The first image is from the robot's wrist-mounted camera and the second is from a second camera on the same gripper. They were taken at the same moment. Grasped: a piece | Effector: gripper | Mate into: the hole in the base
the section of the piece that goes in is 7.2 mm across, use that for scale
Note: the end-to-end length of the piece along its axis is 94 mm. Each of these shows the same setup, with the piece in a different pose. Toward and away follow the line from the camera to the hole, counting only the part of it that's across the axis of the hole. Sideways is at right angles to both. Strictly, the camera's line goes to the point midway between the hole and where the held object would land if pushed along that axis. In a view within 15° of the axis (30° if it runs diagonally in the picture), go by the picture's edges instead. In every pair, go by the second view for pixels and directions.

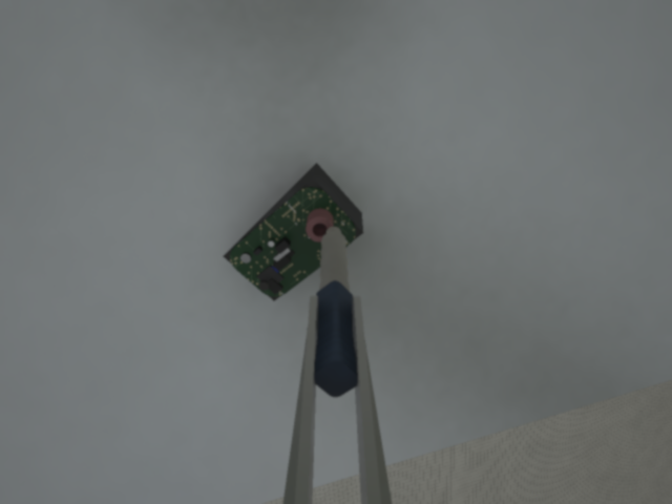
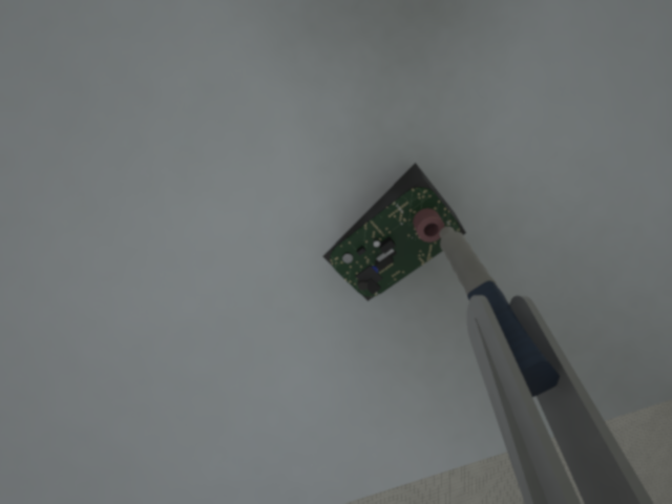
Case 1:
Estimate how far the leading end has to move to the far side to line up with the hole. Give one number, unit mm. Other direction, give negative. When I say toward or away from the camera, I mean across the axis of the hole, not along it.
-3.8
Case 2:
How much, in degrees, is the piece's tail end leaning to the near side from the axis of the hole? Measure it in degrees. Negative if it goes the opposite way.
0
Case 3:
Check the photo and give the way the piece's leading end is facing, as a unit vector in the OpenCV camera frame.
[0.00, -0.47, 0.88]

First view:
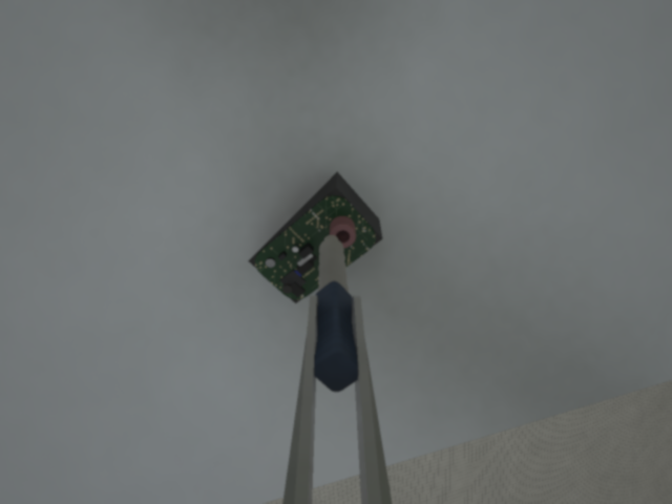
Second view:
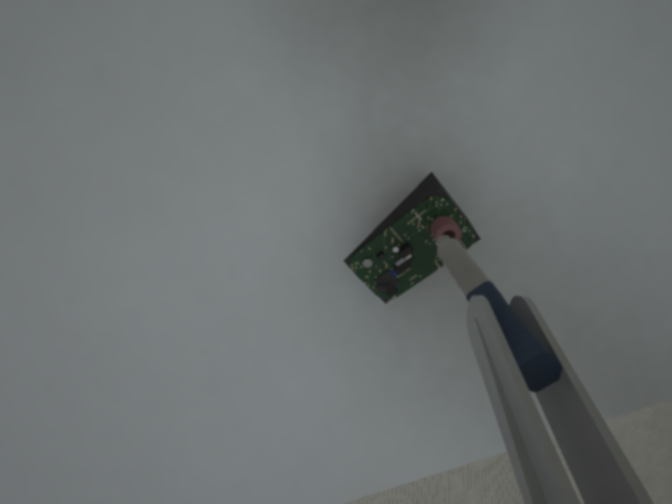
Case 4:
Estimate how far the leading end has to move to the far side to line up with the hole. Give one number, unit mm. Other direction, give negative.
5.8
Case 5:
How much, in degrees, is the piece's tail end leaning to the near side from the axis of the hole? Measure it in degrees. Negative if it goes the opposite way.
3
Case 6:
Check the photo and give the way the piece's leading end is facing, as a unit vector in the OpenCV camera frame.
[-0.02, -0.40, 0.92]

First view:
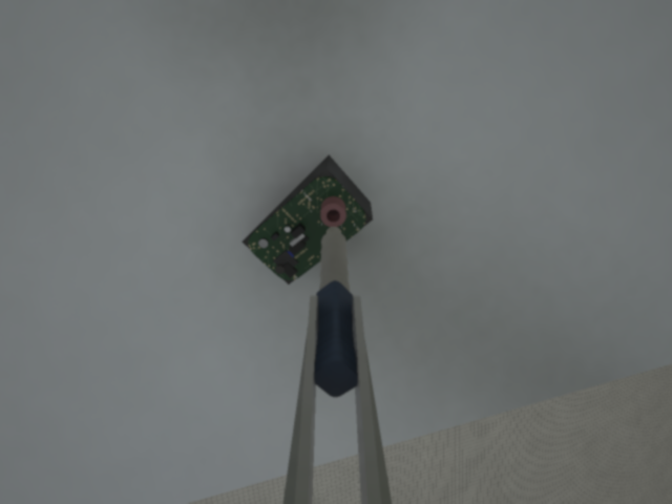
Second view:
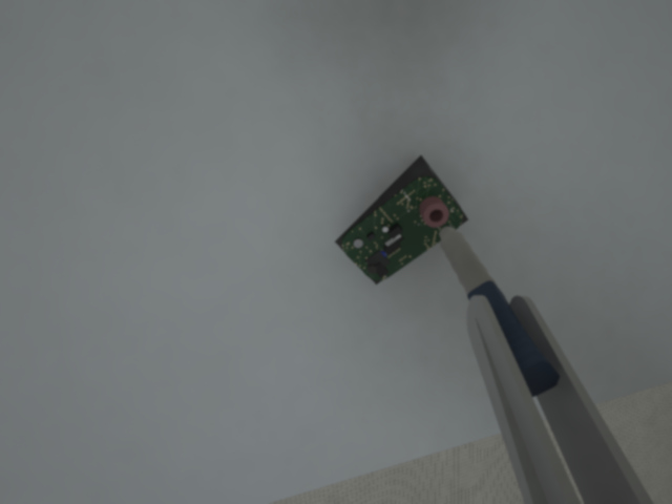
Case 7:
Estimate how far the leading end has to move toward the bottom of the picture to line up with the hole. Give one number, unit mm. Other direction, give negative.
-0.1
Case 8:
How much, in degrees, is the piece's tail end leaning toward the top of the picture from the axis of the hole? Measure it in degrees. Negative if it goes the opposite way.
0
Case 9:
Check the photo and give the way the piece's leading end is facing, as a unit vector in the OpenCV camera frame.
[0.00, -0.47, 0.88]

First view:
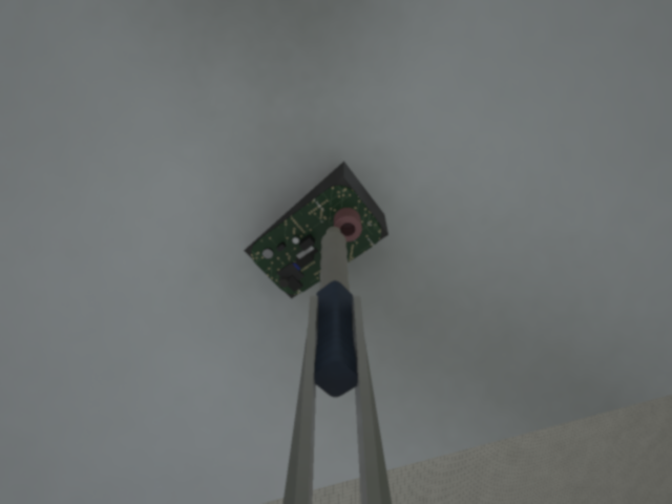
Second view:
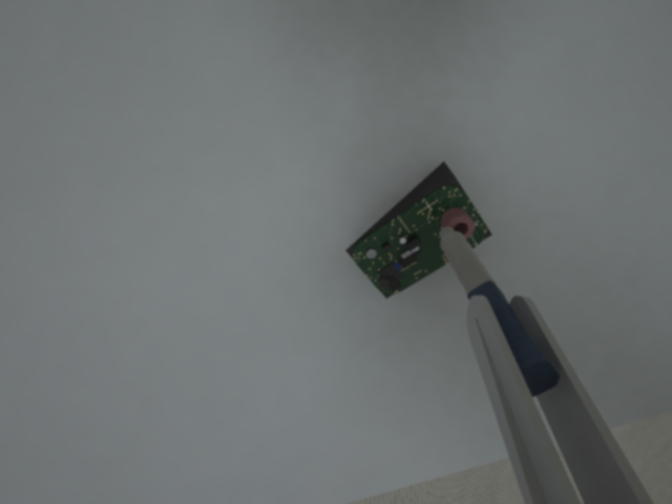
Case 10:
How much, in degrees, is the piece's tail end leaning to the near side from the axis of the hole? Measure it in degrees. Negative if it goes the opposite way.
0
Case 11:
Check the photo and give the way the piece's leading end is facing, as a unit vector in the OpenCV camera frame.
[0.00, -0.47, 0.88]

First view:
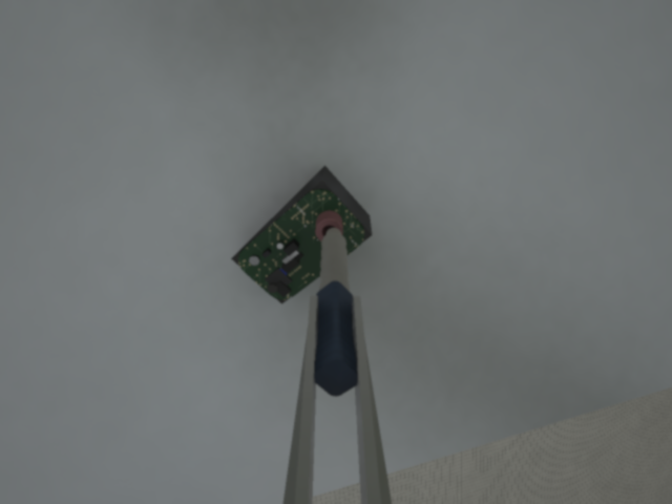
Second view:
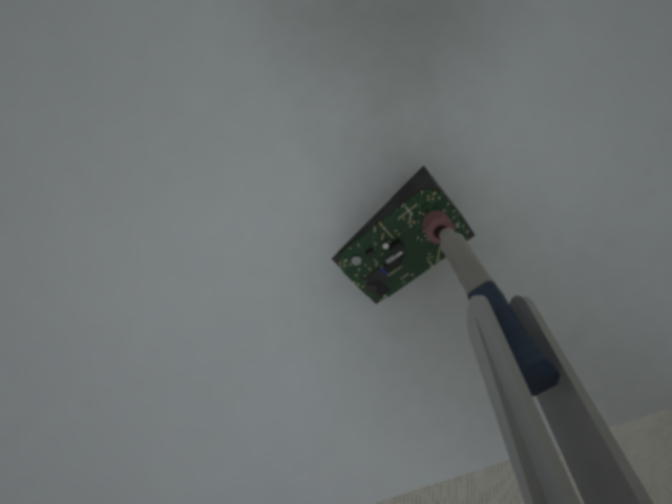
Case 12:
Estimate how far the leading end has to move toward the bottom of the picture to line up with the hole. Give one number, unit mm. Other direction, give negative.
-0.1
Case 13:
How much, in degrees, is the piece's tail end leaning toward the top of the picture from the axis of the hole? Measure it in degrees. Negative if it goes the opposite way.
0
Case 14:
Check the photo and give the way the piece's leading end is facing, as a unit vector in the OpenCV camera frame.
[0.00, -0.46, 0.89]

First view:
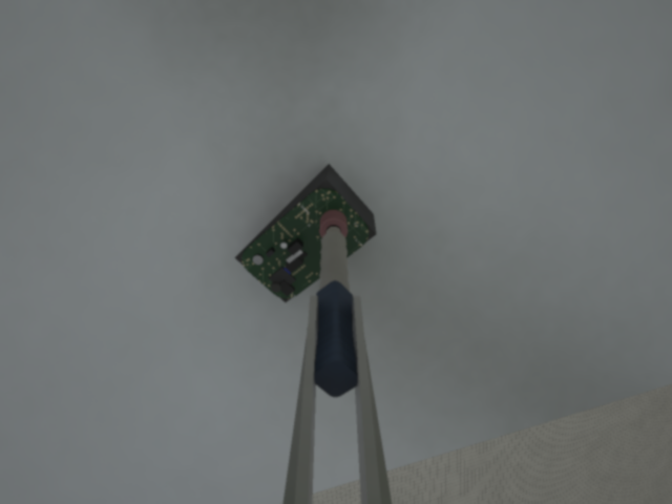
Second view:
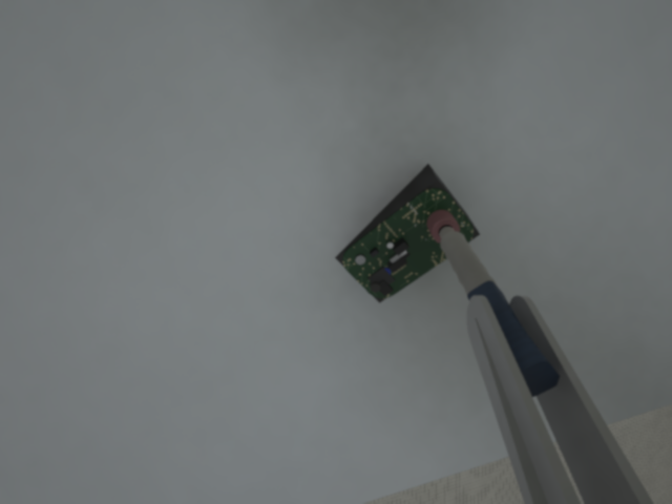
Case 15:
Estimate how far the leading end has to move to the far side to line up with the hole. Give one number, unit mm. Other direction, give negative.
0.0
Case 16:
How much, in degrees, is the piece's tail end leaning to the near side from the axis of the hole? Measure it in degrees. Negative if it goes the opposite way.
0
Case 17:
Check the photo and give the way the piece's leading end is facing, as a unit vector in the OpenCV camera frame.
[0.00, -0.47, 0.88]
